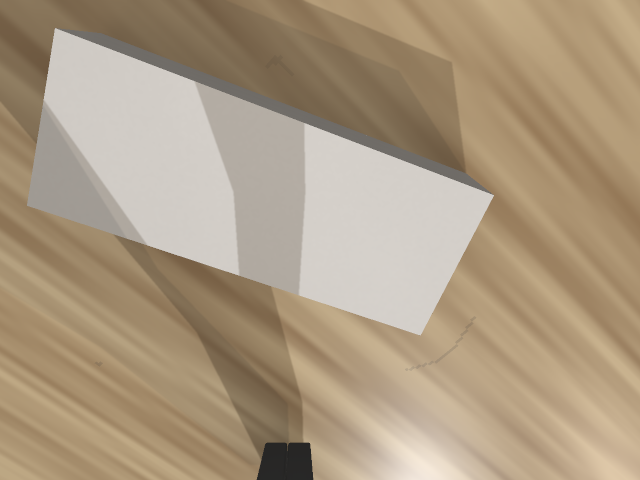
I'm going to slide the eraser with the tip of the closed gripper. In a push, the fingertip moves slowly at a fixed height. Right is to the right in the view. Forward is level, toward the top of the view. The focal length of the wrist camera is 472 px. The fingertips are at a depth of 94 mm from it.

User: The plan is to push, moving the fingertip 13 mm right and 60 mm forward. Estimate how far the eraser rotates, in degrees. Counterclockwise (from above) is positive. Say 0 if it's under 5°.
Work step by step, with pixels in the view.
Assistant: The push goes from (288, 474) to (362, 176).
In the view, it goes mostly up.
The center of mass is at (264, 188).
The push's line passes right of the center of mass.
Pushing up, right of the center of mass, turns it counterclockwise.
Answer: 41
